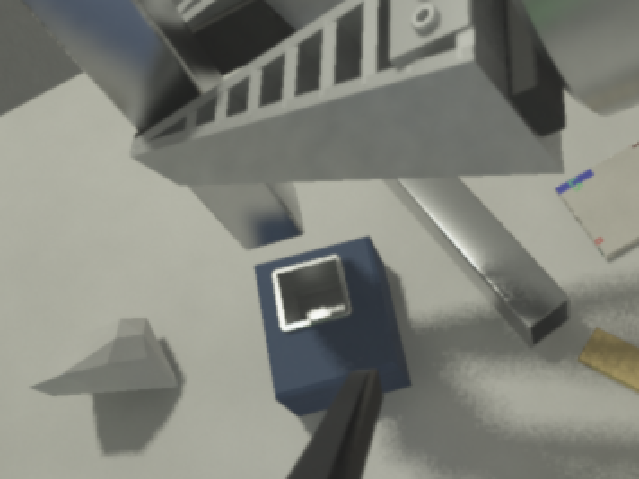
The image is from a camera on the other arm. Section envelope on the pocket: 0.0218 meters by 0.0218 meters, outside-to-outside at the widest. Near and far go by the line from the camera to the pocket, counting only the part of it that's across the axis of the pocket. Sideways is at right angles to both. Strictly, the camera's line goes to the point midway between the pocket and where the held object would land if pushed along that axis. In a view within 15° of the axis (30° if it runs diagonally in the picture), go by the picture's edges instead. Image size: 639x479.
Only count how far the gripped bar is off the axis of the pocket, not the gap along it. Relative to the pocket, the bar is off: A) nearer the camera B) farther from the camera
B
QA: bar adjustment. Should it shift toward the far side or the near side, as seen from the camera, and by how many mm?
Near side, 12.2 mm
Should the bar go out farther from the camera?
No
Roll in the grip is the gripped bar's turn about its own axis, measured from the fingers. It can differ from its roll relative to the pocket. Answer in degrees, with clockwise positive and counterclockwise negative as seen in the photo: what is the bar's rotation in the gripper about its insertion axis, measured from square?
-13°
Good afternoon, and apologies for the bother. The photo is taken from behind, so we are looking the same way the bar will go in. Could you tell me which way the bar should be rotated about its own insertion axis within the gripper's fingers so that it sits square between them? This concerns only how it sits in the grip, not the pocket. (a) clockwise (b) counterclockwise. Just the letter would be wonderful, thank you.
a
